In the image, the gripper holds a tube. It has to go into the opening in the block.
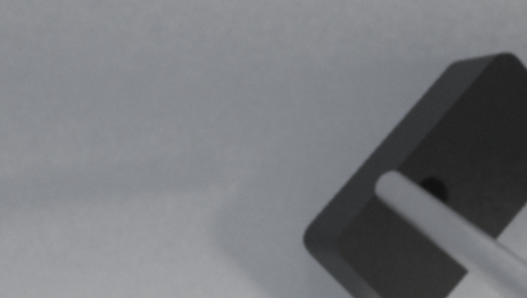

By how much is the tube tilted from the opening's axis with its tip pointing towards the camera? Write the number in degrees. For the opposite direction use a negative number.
-4
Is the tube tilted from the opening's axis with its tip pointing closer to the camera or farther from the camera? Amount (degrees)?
Farther, 4°
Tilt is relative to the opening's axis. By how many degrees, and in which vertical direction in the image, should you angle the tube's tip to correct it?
14° down
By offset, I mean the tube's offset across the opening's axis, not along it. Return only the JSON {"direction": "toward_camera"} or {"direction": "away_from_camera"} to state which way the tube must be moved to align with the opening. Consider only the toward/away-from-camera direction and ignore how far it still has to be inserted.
{"direction": "away_from_camera"}
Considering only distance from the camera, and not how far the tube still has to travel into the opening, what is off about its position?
It is too close to the camera
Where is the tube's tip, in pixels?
(391, 187)
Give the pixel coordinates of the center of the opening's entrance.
(433, 195)
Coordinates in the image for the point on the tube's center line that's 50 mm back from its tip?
(488, 260)
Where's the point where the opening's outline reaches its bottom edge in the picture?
(432, 212)
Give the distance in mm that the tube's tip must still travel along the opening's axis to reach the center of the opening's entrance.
7 mm
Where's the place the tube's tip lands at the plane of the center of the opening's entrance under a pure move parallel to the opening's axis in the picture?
(377, 187)
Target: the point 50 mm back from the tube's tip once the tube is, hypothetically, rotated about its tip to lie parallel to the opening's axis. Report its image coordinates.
(514, 192)
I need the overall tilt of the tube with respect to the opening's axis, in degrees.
15°
